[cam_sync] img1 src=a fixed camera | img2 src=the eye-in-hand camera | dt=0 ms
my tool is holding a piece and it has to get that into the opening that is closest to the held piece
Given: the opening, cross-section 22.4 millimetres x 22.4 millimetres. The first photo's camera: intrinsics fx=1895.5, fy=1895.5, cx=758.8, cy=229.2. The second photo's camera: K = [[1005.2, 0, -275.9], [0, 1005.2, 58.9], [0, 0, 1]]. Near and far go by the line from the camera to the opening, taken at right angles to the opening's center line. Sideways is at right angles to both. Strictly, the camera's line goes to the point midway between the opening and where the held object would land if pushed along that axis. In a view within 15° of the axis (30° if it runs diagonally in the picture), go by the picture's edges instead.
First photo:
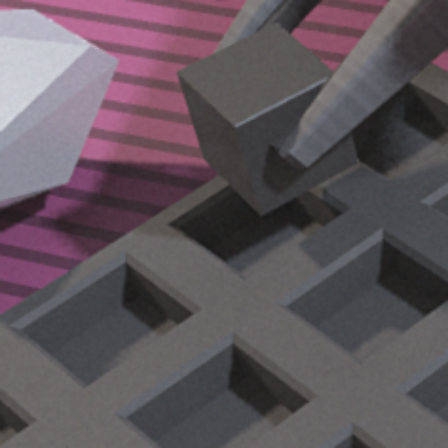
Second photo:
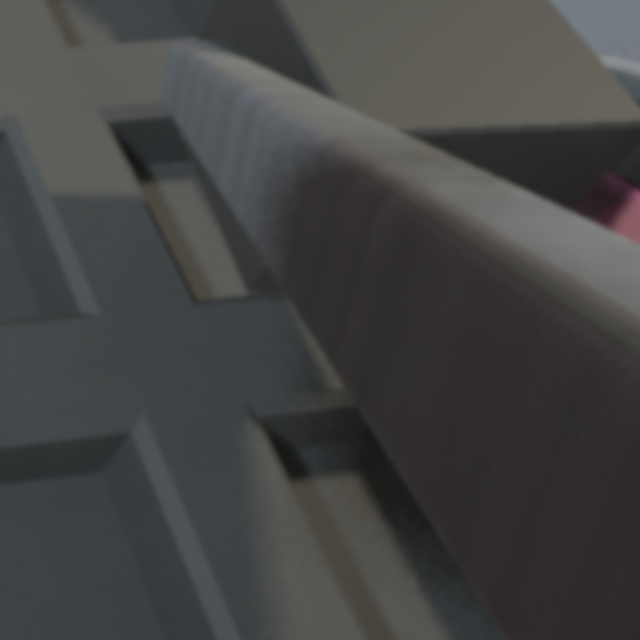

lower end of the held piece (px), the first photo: [281, 162]
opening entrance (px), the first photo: [258, 216]
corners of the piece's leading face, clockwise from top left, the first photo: [204, 161], [299, 111], [359, 164], [261, 217]
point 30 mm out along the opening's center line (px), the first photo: [215, 90]
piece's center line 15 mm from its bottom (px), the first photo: [264, 101]
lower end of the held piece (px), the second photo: [317, 190]
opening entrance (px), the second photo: [255, 187]
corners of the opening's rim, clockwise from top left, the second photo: [110, 114], [300, 98], [419, 270], [202, 293]
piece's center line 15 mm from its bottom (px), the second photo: [390, 81]
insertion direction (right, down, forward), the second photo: [-0.02, 0.69, 0.72]
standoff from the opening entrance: 9.3 mm
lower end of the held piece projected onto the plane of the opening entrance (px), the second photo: [275, 246]
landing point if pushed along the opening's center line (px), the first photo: [293, 199]
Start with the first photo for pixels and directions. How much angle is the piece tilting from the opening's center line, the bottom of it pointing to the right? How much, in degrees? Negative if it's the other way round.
-2.0
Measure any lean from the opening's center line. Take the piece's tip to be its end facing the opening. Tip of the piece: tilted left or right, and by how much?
Left by 2.0°
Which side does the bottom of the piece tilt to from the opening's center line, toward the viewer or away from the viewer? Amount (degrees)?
2.9° away
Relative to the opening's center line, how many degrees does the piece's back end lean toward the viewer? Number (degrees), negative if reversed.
2.9
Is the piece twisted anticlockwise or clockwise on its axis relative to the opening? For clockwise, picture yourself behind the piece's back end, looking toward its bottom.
clockwise
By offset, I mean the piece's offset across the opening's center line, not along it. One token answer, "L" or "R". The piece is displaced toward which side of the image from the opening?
R
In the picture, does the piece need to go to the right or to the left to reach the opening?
It needs to go to the left.
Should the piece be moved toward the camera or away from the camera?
toward the camera
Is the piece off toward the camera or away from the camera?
away from the camera
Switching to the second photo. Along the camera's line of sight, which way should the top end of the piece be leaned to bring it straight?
Away from the camera
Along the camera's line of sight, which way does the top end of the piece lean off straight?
Toward the camera
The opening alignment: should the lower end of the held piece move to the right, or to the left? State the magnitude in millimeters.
4.5 mm left
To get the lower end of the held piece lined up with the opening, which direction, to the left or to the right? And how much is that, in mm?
4.5 mm left
